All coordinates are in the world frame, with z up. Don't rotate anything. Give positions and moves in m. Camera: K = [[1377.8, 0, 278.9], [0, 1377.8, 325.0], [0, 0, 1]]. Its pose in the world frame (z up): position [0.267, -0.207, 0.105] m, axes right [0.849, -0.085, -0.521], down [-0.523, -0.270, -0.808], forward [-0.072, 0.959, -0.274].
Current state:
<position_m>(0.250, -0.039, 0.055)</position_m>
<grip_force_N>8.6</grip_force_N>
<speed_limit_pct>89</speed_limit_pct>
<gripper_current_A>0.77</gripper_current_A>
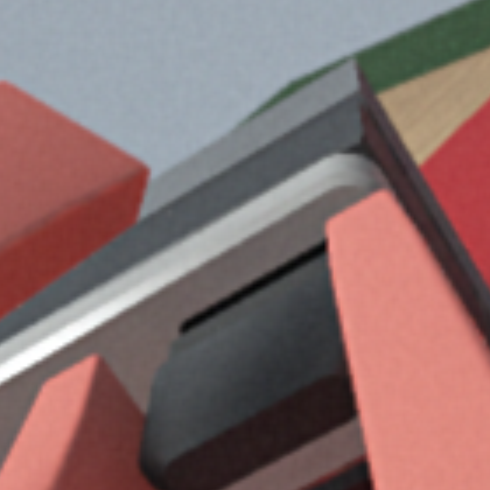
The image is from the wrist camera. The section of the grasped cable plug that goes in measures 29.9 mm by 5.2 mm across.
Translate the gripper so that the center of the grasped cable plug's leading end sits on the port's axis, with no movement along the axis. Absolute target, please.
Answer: (0.250, -0.039, 0.054)
